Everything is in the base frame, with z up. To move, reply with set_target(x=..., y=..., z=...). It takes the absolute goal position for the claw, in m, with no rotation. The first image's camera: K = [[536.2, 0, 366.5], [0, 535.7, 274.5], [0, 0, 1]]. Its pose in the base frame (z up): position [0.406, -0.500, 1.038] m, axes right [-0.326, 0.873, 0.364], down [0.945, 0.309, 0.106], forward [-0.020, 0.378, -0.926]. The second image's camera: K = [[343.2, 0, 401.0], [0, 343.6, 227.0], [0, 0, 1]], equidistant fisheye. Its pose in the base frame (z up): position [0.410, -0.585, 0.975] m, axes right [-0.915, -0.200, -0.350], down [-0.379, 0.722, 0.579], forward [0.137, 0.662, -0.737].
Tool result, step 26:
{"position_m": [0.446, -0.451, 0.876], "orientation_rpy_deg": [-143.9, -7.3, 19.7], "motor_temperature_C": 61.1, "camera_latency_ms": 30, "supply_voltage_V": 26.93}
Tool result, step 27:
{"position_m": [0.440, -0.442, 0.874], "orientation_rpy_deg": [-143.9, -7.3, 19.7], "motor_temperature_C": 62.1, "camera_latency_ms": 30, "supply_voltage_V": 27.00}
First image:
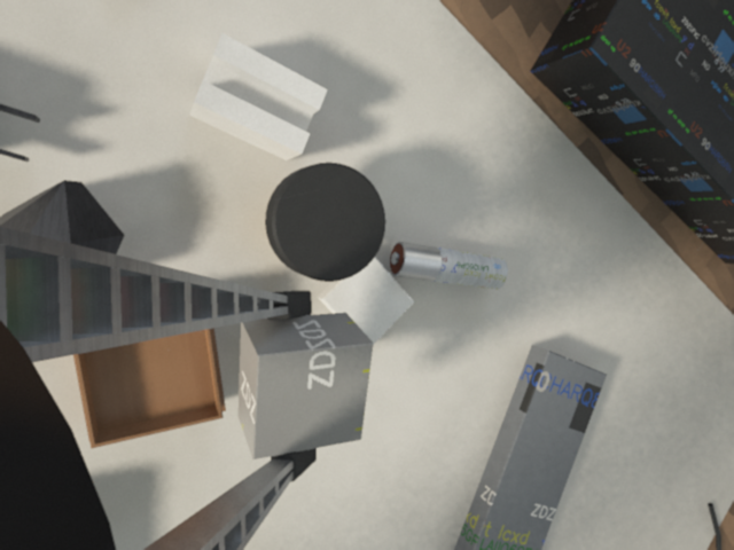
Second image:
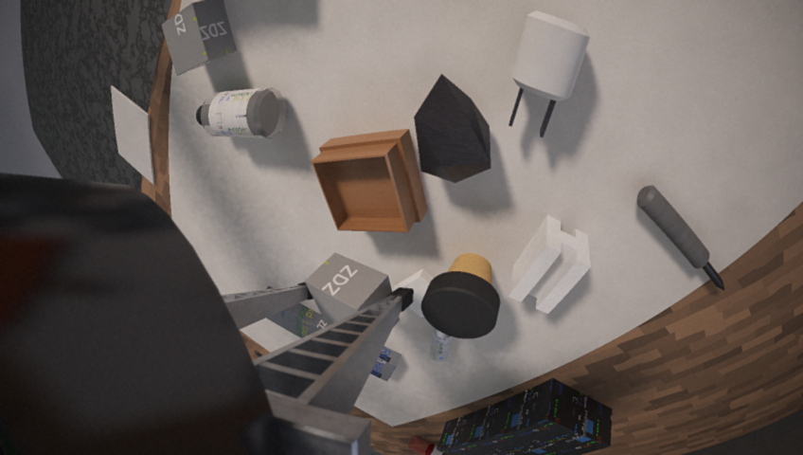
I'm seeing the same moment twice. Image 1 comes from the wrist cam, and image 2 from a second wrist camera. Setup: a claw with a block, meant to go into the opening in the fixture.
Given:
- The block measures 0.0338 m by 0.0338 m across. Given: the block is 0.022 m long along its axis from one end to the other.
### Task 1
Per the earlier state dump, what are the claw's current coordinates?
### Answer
[0.440, -0.442, 0.874]
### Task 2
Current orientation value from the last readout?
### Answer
[-143.9, -7.3, 19.7]
